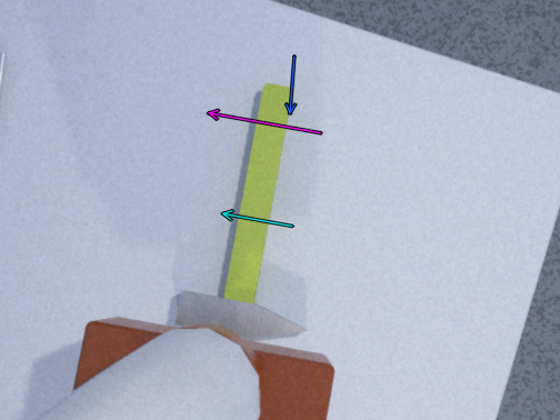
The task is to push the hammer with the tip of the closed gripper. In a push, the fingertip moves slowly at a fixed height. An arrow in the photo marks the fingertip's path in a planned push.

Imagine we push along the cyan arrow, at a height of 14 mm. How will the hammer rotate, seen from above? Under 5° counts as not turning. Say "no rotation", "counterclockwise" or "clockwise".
counterclockwise
